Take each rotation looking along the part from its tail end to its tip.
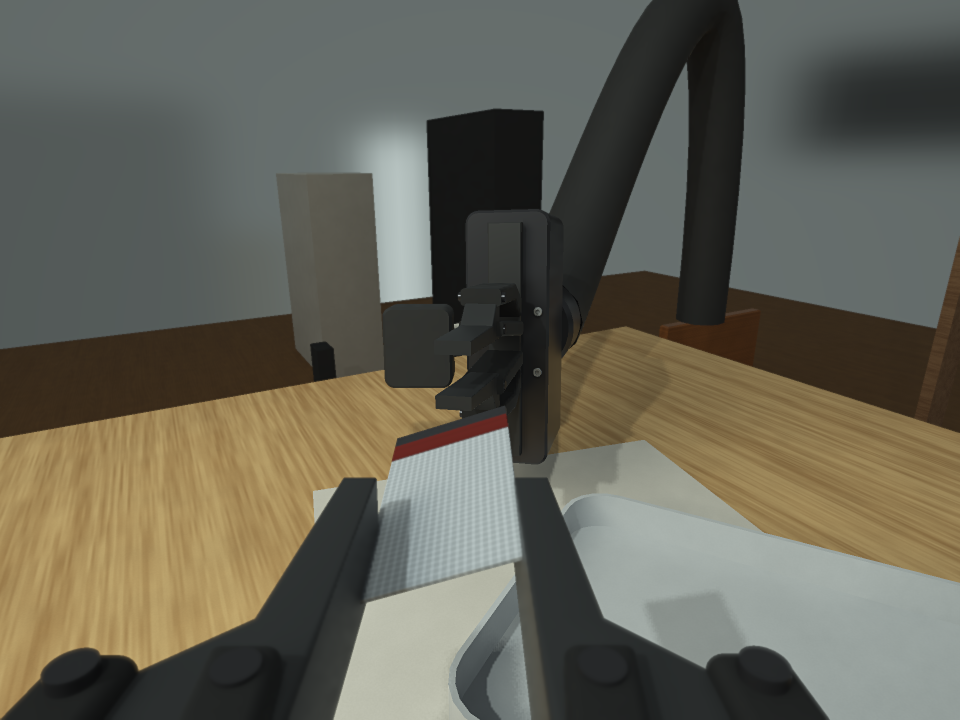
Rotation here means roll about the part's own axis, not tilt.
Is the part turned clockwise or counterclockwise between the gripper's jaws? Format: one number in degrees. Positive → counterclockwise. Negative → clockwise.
19
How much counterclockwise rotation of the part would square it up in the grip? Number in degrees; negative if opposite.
-19
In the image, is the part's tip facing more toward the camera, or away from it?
Away
